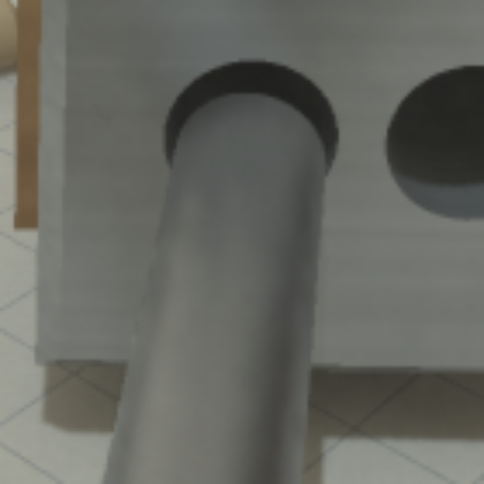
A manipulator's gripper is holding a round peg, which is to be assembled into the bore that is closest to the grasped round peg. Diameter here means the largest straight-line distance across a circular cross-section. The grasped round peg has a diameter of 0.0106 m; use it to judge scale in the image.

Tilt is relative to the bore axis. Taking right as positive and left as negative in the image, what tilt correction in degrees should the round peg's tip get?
-8.5°
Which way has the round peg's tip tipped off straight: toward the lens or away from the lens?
Away from the lens, by 2.5°.
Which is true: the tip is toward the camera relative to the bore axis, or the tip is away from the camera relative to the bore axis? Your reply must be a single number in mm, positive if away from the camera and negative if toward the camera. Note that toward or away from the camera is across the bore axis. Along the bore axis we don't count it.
0.8
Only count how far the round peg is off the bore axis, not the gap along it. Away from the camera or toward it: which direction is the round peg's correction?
Toward the camera.
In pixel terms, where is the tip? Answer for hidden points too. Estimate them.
x=251, y=154
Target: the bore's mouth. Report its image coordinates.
x=250, y=138
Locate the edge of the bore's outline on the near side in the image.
x=239, y=61
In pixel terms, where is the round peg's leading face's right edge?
x=313, y=151
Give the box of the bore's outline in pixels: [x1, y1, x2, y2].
[164, 60, 338, 215]
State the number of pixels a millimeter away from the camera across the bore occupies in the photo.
12.5
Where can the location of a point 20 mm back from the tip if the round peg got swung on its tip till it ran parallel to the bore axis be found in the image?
x=276, y=329
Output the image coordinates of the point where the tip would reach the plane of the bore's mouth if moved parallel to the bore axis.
x=250, y=148
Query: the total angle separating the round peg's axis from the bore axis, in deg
8.8
